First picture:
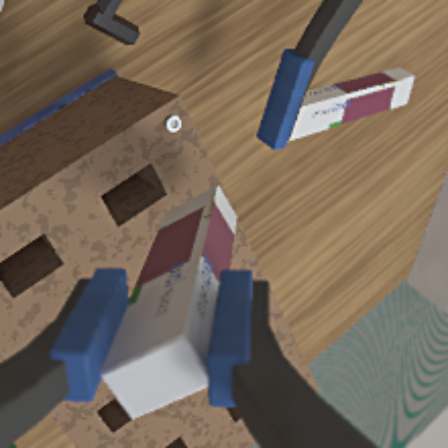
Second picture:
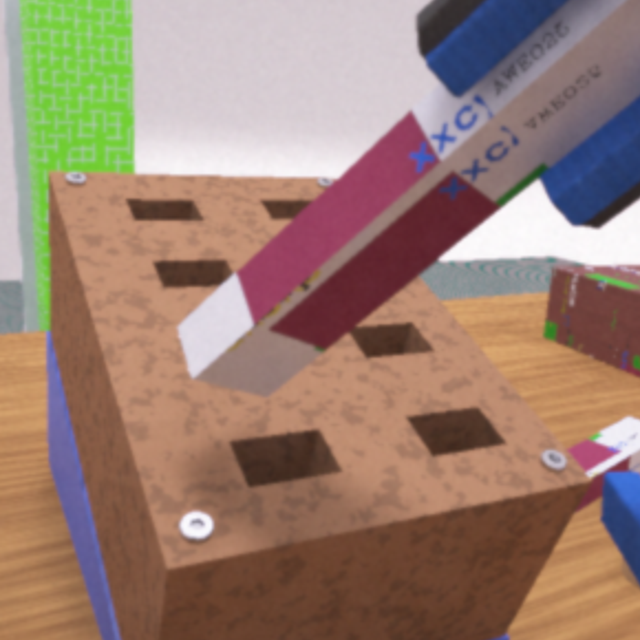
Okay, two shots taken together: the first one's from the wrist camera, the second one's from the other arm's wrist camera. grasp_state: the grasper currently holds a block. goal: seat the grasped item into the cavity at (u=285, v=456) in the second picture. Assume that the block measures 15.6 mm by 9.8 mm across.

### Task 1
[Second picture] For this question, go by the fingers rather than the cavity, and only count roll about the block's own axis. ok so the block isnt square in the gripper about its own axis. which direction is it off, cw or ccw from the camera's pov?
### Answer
ccw
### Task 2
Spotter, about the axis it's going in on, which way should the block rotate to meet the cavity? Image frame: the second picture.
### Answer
Clockwise
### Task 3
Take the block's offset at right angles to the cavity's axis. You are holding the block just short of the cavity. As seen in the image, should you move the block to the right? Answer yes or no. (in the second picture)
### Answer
Yes
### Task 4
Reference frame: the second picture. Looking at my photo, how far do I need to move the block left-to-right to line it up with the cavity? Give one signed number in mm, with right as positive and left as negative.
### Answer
+12.9 mm
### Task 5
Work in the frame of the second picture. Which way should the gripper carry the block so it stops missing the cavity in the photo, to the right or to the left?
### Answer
It should carry it to the right.
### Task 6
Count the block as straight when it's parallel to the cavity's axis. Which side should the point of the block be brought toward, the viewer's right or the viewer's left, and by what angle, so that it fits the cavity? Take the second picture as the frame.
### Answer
The viewer's right, 33°
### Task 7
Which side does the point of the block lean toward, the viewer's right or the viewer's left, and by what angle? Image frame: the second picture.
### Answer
The viewer's left, 33°
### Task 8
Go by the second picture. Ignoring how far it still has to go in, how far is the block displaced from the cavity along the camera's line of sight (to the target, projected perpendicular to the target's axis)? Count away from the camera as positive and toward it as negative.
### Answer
+3.2 mm
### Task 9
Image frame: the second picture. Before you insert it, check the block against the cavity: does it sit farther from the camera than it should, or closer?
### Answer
Farther
